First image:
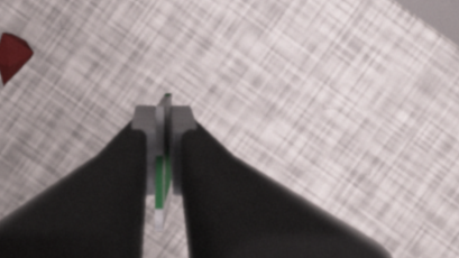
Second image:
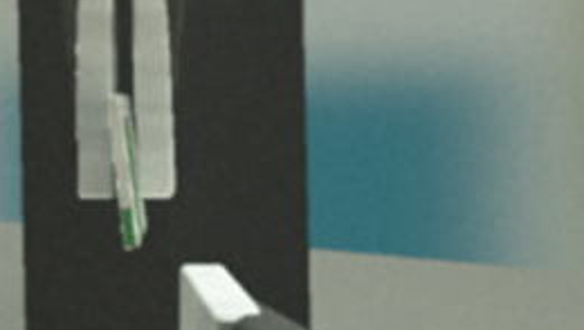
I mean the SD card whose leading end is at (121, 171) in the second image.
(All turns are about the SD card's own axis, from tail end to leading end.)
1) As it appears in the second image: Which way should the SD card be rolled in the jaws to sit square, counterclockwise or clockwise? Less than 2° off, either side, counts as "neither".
Clockwise
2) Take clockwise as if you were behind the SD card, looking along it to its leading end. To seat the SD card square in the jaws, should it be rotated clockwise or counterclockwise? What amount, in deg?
6° counterclockwise
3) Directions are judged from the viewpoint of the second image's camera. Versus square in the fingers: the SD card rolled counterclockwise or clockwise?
Counterclockwise
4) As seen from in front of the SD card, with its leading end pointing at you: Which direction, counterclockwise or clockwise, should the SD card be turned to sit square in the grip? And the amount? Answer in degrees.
6° clockwise
